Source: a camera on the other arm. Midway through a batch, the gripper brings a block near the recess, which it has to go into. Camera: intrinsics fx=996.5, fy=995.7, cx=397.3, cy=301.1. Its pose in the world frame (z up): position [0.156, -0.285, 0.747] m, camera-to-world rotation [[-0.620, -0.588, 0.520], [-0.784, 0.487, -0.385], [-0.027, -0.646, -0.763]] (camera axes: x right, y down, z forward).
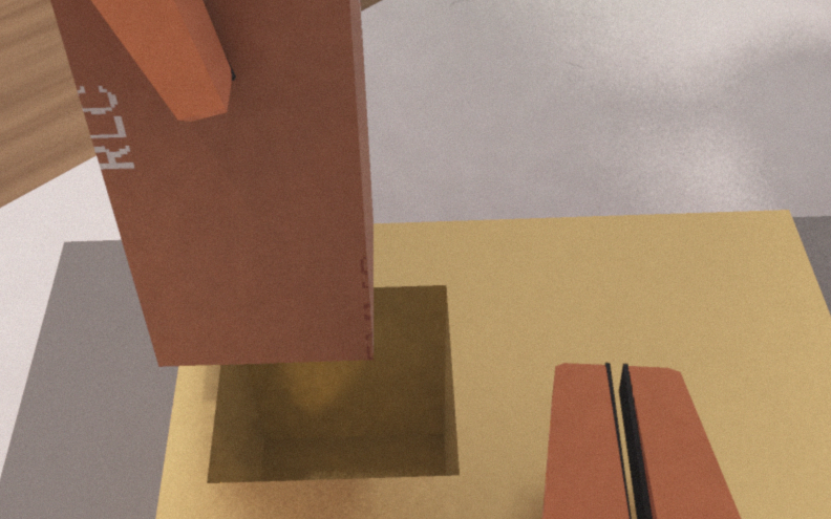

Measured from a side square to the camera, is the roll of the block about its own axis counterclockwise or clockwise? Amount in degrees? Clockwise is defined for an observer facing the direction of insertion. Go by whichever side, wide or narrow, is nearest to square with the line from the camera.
clockwise, 10°
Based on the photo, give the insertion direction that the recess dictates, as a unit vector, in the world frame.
[0.00, 0.00, -1.00]
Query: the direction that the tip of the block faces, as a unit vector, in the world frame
[-0.07, 0.05, -1.00]
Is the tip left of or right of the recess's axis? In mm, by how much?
left, 6 mm
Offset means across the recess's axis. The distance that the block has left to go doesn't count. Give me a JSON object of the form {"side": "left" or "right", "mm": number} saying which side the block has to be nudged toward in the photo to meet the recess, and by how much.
{"side": "right", "mm": 6}
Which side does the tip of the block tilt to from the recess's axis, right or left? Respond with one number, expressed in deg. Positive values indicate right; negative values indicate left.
-1
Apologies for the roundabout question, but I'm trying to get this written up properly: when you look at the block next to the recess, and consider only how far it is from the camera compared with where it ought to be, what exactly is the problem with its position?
It's too far from the camera
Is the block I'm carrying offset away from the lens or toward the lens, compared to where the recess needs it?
It's offset away from the lens.
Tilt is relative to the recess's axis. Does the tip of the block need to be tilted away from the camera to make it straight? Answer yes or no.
yes
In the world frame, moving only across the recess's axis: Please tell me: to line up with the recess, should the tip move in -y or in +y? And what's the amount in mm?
-y, 2 mm
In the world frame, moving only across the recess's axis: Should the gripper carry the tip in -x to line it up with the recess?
yes
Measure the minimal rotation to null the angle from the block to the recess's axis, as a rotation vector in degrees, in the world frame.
[-3, -4, 0]
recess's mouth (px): (335, 376)
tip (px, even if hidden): (274, 292)
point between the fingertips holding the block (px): (228, 2)
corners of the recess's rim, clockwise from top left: (229, 292), (446, 284), (459, 475), (206, 483)
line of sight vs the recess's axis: 36°
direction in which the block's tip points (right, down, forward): [0.03, 0.71, 0.70]
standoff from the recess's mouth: 11 mm
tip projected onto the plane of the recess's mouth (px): (284, 344)
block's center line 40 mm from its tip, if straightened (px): (226, 36)
